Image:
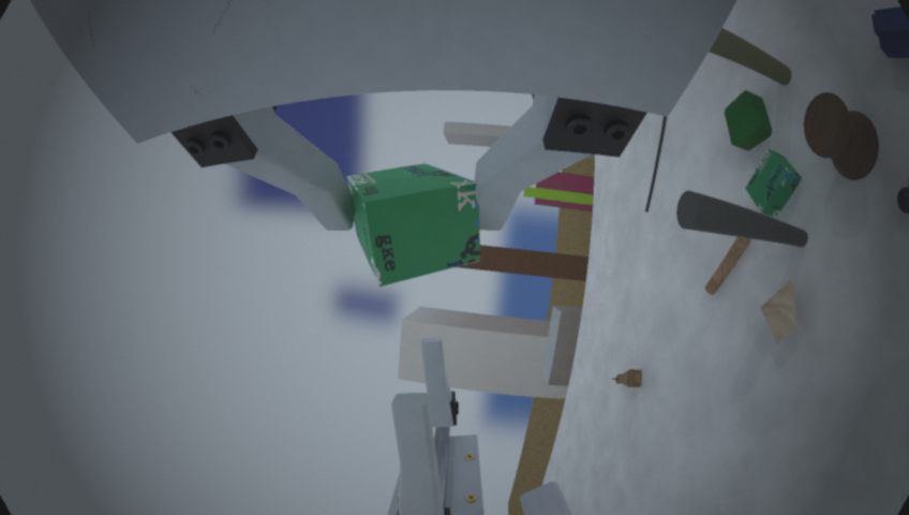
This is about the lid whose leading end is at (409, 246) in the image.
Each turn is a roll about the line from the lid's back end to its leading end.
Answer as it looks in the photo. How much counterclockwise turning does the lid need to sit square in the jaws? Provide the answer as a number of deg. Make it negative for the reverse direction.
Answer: -24
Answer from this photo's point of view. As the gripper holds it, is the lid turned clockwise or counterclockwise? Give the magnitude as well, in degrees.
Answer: 24 deg counterclockwise
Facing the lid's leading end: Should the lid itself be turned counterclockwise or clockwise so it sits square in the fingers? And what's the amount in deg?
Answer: 24 deg counterclockwise
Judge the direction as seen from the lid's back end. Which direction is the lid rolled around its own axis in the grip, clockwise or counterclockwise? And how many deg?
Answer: 24 deg counterclockwise
